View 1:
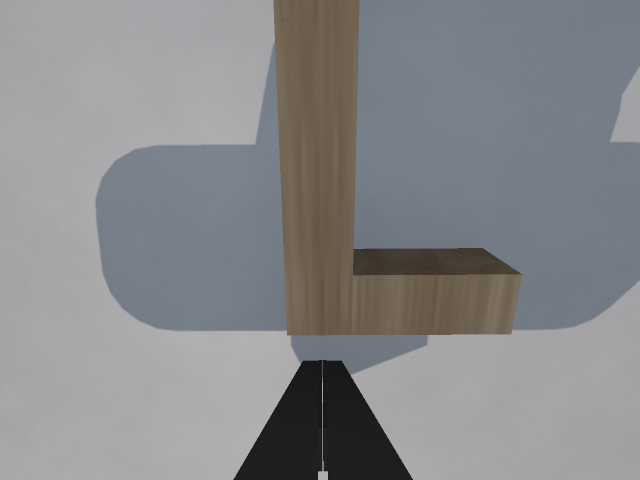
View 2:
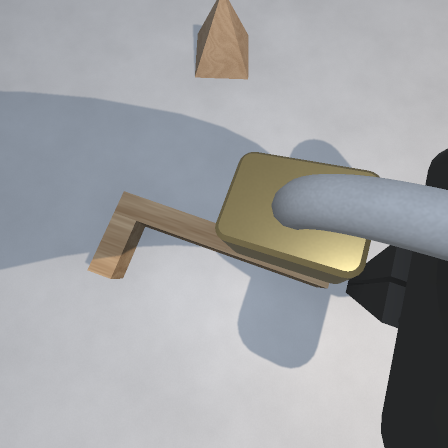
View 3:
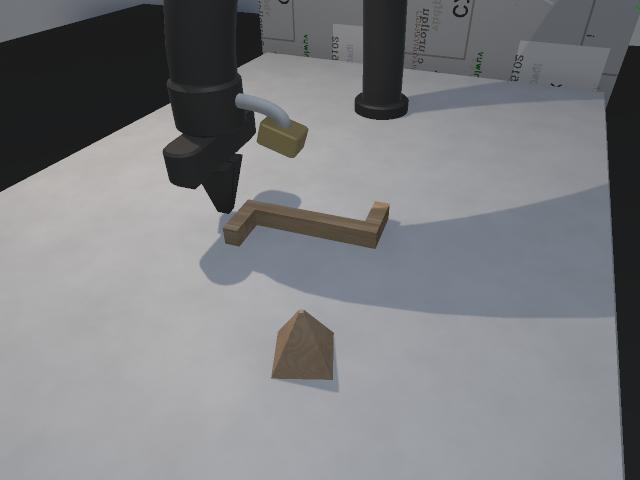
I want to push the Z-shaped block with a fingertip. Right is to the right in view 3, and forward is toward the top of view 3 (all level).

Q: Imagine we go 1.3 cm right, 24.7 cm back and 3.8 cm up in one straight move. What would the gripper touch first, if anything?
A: The Z-shaped block
